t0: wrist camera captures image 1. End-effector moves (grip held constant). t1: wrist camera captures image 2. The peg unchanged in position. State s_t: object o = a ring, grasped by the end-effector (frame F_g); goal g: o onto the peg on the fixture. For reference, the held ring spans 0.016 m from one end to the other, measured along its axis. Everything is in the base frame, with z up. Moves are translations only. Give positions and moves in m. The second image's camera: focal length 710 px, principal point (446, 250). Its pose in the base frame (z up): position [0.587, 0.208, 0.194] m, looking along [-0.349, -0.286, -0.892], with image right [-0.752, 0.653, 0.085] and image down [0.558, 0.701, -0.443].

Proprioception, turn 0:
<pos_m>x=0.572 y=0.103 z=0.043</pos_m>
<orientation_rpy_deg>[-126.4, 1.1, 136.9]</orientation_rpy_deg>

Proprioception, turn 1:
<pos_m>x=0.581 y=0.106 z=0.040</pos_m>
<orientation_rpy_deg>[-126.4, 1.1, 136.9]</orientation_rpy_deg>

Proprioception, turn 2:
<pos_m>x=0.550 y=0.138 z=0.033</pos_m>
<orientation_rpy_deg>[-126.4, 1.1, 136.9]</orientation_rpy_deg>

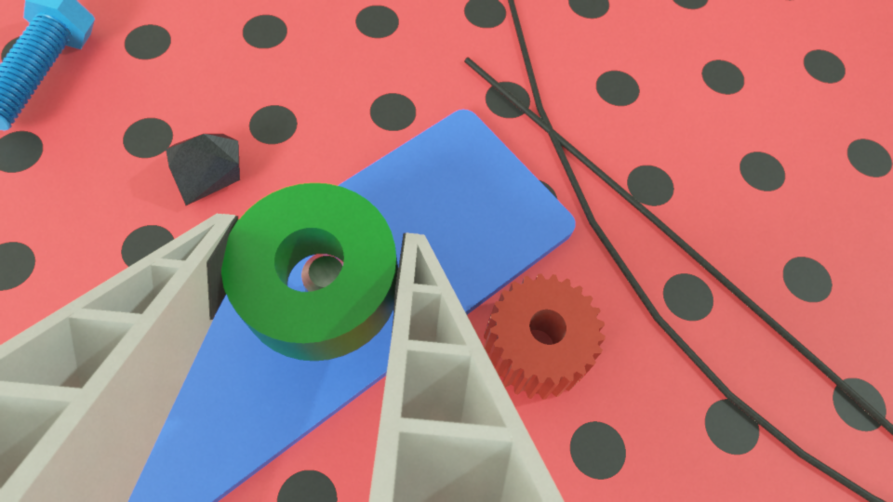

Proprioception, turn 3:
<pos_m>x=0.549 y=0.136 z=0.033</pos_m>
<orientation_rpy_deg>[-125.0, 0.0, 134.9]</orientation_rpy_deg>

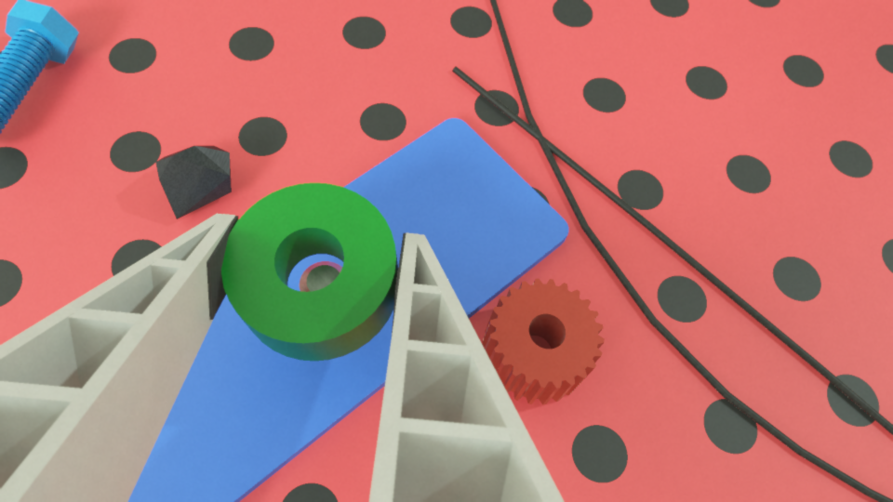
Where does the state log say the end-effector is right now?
x=0.549 y=0.136 z=0.033
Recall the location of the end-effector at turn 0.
x=0.572 y=0.103 z=0.043
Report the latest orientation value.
[-125.0, 0.0, 134.9]
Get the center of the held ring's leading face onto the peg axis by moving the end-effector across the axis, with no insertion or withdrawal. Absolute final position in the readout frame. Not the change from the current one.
x=0.547 y=0.135 z=0.033
